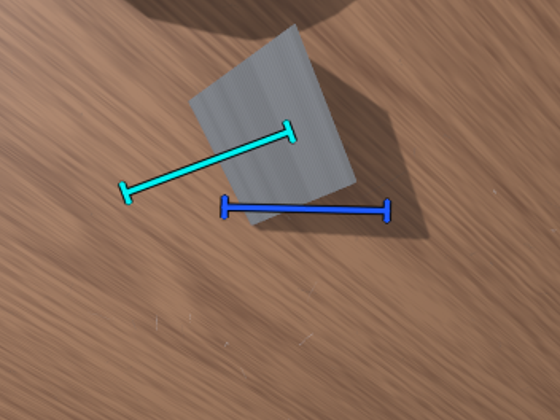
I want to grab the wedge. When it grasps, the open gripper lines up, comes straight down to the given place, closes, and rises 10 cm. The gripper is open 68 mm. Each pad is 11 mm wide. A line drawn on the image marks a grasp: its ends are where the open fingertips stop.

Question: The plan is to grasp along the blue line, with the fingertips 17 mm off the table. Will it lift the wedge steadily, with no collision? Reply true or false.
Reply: false
